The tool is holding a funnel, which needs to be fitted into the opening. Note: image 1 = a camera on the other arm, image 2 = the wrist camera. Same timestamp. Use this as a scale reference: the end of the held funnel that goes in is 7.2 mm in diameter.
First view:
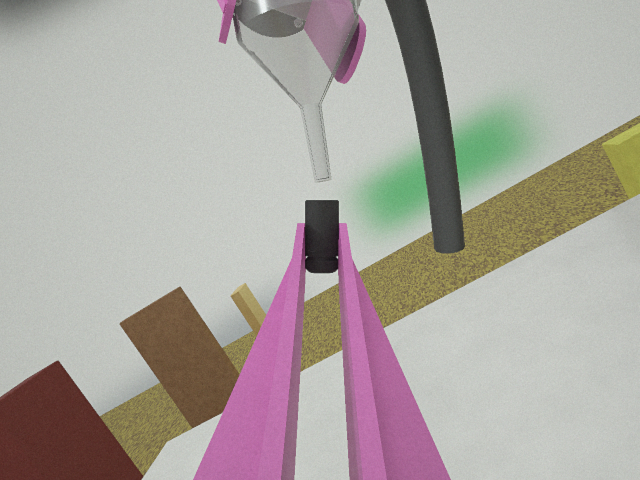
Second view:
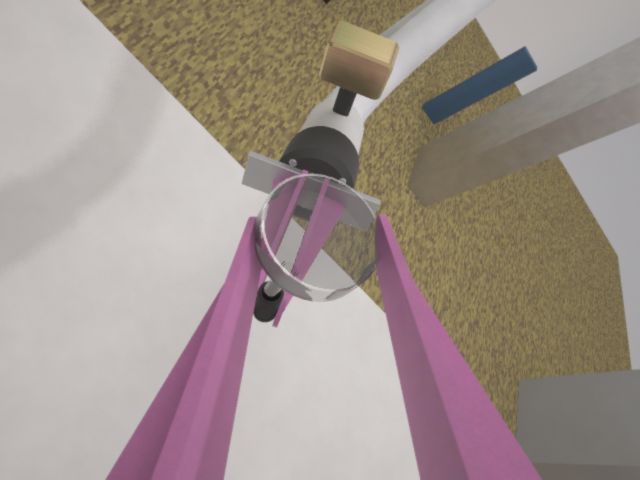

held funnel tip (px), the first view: x=323, y=181
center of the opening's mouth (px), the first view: x=321, y=200
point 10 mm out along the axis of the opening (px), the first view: x=321, y=169
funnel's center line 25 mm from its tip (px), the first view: x=310, y=106
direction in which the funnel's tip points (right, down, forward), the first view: [0.17, 0.98, 0.05]
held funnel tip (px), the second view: x=270, y=289
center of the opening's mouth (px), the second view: x=271, y=292
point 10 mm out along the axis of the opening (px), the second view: x=274, y=282
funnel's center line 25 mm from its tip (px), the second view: x=289, y=268
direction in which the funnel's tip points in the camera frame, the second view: [-0.37, 0.40, 0.84]
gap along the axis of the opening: 6.4 mm
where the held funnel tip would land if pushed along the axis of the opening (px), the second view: x=268, y=295
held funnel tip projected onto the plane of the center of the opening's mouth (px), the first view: x=323, y=200
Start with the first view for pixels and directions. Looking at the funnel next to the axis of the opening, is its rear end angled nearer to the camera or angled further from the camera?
further
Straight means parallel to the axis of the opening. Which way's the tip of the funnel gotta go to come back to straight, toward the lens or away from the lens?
Away
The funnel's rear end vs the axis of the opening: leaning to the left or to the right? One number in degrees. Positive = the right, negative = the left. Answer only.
-9.6
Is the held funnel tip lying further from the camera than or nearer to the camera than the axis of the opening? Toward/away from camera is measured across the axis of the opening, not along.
further
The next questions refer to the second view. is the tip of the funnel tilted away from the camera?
yes
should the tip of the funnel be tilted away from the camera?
no
